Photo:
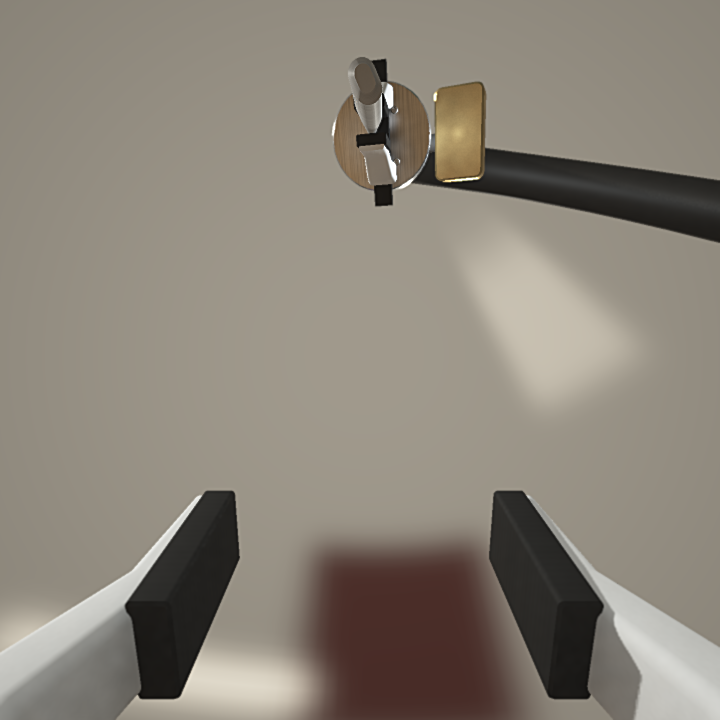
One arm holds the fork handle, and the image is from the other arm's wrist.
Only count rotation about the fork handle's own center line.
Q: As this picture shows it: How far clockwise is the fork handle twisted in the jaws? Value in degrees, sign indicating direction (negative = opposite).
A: -22
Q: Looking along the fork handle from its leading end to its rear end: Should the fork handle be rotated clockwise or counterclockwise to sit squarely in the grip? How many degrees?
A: clockwise, 22 degrees
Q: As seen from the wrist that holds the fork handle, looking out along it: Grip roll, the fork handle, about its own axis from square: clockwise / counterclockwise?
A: clockwise
